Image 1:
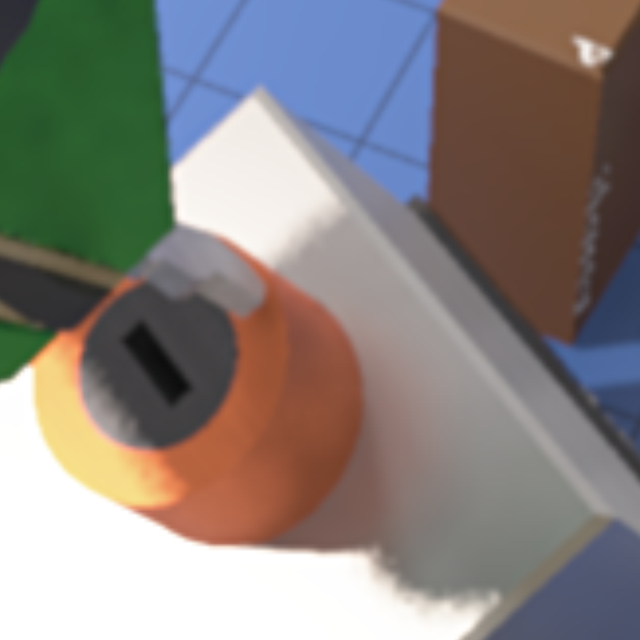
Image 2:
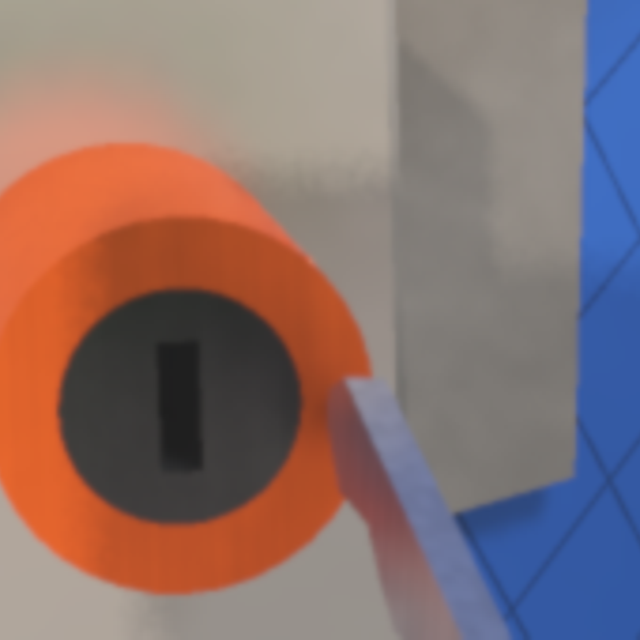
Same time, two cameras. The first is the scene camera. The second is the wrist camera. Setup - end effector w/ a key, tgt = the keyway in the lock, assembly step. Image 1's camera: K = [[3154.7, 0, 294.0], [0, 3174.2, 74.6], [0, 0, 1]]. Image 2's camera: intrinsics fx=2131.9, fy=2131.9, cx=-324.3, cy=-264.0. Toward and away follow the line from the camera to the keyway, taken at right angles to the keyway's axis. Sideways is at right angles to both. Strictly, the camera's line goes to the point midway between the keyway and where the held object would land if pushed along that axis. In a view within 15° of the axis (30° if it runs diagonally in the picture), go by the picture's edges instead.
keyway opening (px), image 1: (156, 363)
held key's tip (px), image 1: (246, 283)
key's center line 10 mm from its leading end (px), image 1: (184, 262)
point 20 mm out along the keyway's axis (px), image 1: (19, 279)
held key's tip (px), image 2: (347, 406)
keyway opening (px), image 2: (179, 406)
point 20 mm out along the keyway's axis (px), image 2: (297, 597)
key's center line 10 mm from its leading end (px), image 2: (397, 519)
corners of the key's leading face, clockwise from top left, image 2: (328, 388), (367, 389), (365, 424), (327, 424)
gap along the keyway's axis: 0.4 mm
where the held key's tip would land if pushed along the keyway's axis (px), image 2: (345, 404)
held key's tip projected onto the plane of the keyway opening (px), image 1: (248, 284)

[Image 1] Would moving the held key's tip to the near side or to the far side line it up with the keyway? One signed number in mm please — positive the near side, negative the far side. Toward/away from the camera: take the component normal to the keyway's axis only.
-2.8

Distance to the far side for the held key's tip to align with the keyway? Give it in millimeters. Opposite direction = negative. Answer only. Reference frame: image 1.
2.8

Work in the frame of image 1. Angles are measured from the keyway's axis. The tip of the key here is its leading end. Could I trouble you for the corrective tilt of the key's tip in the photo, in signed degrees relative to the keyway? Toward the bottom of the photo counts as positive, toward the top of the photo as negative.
+7.2°

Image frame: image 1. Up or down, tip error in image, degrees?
Up 7.2°

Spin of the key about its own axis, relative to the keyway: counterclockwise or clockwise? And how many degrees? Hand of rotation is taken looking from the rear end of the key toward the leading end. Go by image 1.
2.1° clockwise

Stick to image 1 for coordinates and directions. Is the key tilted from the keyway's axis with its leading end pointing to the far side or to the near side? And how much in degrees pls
5.7° to the far side
